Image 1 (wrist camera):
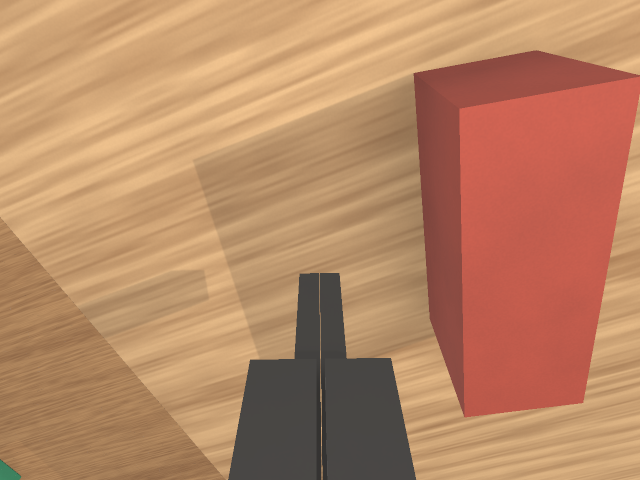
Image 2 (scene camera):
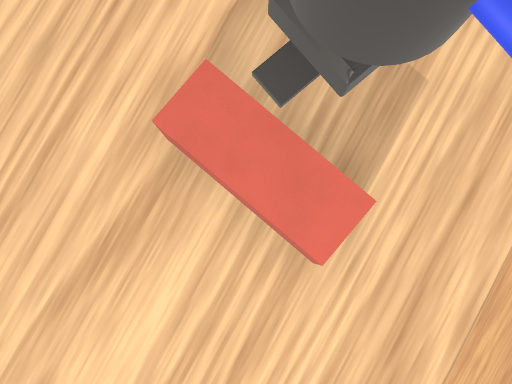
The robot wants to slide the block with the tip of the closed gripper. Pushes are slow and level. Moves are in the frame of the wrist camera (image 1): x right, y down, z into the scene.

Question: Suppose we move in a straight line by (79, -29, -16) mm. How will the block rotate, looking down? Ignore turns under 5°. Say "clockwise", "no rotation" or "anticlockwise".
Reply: clockwise

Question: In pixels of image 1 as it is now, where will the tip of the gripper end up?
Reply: (553, 211)

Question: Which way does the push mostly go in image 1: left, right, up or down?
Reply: right

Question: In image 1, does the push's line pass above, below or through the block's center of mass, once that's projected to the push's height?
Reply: Above it
